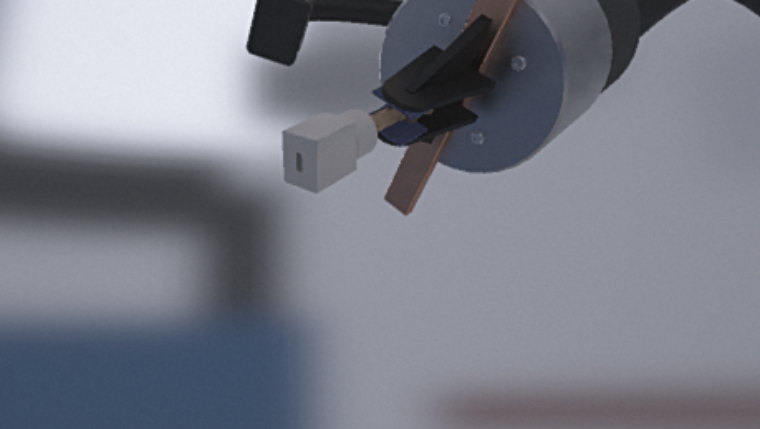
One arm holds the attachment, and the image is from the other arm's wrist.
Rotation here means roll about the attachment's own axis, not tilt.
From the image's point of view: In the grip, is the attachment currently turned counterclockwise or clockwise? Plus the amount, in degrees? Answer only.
Counterclockwise, 22 degrees

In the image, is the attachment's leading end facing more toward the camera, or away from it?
Toward

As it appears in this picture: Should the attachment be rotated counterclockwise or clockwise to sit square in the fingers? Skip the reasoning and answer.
Clockwise

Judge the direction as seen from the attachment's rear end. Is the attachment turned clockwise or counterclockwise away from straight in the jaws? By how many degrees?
Clockwise, 22 degrees
